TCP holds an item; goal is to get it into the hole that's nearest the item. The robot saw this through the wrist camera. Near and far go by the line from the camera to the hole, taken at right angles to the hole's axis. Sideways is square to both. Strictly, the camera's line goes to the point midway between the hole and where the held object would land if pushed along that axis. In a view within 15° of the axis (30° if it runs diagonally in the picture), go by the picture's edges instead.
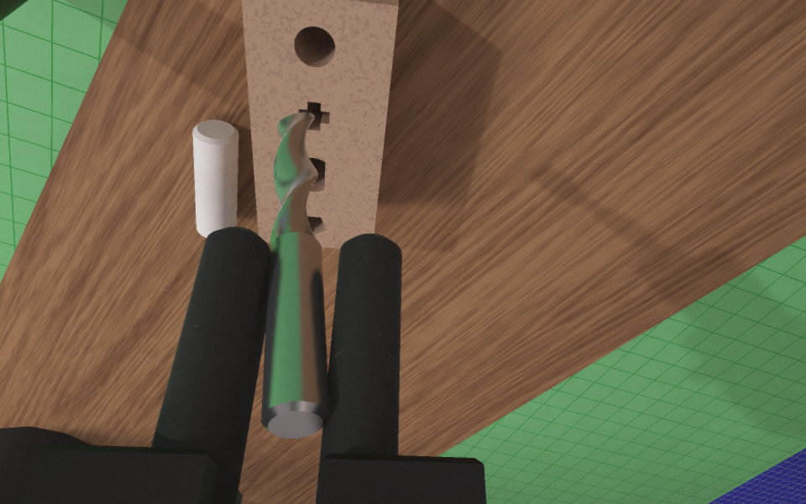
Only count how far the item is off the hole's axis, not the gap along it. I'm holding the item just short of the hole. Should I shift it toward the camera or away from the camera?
I should shift it toward the camera.

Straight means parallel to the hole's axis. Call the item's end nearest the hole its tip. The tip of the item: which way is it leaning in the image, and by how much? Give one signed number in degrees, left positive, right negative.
8°

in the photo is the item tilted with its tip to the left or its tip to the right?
left
